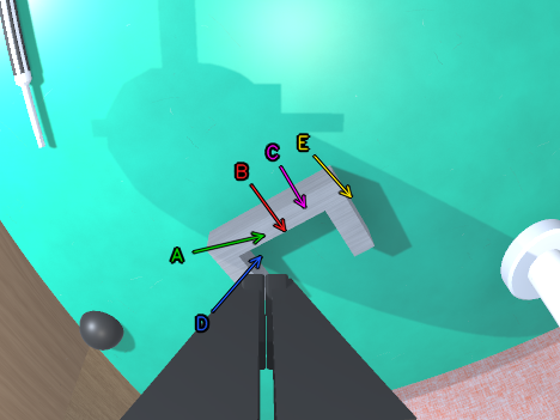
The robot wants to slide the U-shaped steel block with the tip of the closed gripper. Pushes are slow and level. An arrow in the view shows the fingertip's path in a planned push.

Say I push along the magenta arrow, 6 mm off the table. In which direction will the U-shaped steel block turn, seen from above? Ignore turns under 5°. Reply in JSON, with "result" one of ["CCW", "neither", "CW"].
{"result": "CW"}
